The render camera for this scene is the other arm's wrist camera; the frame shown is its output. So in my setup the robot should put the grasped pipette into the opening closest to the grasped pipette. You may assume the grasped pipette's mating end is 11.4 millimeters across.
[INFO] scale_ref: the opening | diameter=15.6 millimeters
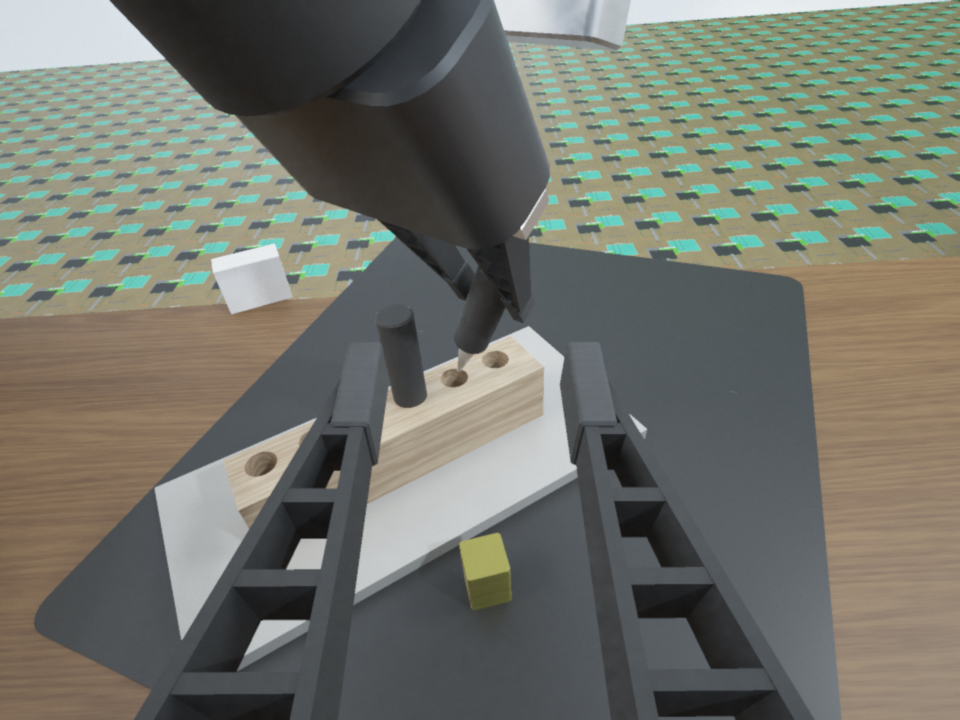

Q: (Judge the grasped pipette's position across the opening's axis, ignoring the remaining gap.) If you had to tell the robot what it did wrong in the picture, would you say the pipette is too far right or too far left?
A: I'd say it's too far right.
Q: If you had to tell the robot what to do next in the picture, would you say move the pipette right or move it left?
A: I'd say move it left.
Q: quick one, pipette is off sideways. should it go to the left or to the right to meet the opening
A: to the left
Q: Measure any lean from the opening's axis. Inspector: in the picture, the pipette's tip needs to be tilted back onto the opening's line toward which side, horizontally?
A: Right
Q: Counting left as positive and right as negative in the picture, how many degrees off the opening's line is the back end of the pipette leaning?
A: -16°
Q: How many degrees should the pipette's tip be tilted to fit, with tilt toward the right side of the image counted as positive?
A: 16°
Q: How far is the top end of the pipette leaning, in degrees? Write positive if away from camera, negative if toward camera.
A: -17°
